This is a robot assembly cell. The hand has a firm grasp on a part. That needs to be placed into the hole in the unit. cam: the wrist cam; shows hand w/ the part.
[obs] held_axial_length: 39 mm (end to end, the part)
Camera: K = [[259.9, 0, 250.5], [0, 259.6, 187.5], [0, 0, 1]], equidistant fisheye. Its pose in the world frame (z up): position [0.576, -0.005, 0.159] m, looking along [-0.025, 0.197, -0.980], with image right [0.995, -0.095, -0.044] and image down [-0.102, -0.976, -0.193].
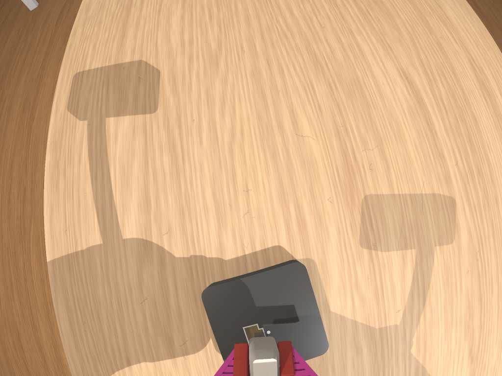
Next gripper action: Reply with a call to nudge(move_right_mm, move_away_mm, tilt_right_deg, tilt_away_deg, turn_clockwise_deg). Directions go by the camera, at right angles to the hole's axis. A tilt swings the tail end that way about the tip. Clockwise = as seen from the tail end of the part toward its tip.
nudge(-4.2, 0.5, -3, 4, -14)

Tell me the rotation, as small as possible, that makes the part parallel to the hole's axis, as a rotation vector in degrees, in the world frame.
[4, -3, 0]

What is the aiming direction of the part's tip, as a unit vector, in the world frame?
[-0.06, -0.07, -1.00]

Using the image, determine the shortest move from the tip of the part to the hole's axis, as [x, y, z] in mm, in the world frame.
[-4.2, 0.1, 0.0]

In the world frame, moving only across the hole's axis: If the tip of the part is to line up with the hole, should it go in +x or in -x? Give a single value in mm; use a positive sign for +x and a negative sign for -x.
-4.2

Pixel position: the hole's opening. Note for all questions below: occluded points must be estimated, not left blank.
(253, 336)

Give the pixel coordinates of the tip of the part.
(261, 342)

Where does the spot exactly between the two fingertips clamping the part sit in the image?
(263, 351)

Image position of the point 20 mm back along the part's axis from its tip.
(262, 355)

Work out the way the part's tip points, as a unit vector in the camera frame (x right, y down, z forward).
[-0.01, 0.26, 0.96]

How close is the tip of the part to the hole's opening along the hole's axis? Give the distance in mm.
10.0 mm

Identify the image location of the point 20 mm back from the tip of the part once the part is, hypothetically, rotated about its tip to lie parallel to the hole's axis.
(260, 358)

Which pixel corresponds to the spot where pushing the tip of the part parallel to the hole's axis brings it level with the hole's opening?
(261, 335)

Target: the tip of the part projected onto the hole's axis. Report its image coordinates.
(253, 342)

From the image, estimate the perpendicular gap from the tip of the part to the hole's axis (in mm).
4.2 mm
